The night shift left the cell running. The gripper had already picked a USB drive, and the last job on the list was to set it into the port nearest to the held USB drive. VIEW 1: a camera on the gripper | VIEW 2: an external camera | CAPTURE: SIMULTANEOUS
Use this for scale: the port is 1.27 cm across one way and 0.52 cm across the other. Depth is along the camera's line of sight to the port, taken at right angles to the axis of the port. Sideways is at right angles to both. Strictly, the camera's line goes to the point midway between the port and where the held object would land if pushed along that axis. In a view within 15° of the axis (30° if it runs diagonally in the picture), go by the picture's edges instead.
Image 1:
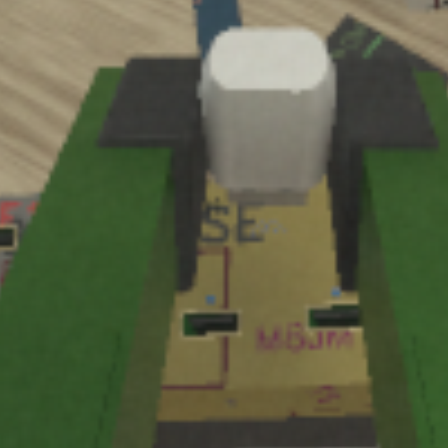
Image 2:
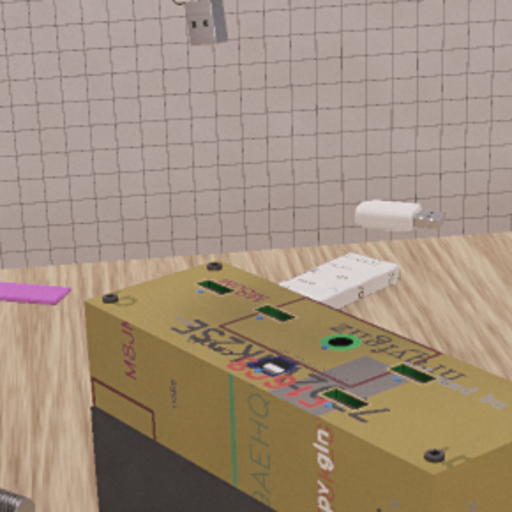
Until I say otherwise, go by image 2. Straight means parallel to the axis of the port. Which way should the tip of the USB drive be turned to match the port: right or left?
Left
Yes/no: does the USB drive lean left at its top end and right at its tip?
yes
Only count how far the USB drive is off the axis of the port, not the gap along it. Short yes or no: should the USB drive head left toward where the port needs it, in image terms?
Yes
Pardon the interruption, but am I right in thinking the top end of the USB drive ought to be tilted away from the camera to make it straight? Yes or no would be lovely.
No
